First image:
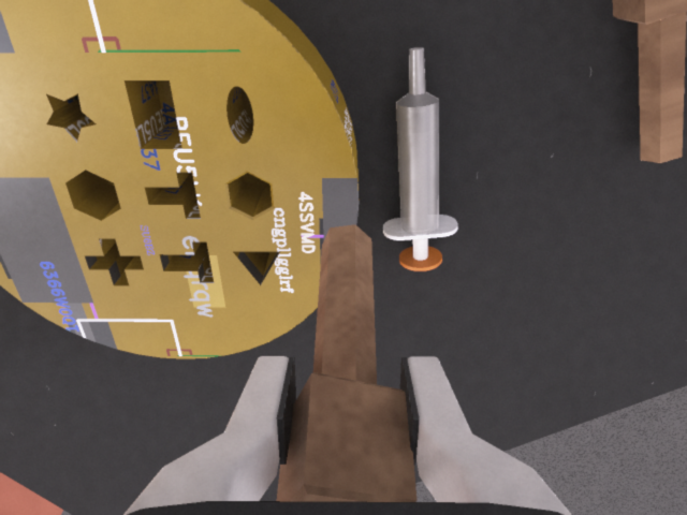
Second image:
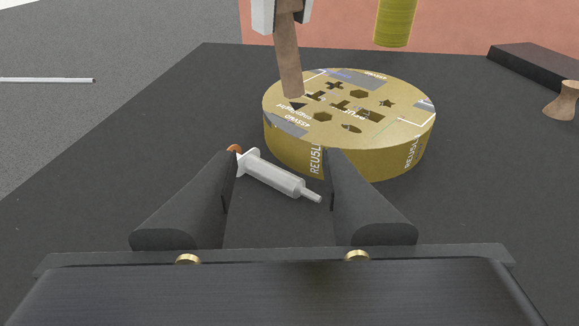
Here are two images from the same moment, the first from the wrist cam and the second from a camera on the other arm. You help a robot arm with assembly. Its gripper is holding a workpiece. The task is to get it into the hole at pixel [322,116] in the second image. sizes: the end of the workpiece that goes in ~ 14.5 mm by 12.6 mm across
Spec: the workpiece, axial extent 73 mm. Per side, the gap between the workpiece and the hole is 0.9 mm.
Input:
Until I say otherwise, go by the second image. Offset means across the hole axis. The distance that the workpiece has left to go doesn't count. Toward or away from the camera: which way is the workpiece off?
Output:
Toward the camera

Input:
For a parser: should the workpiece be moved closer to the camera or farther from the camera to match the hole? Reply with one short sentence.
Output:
It should be moved farther from the camera.

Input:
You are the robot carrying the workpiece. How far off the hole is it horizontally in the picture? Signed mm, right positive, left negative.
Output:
-21.3 mm

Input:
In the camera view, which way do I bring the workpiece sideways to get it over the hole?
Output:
To the right

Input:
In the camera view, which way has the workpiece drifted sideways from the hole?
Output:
To the left

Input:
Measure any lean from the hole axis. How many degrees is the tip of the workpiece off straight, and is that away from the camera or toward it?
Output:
9°, toward the camera

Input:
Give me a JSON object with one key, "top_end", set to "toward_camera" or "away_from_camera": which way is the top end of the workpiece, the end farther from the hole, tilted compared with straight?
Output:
{"top_end": "away_from_camera"}

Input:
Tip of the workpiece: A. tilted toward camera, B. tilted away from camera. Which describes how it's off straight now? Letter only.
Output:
A

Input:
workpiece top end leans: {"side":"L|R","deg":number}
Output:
{"side":"L","deg":10}

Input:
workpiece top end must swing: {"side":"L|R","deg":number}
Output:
{"side":"R","deg":10}
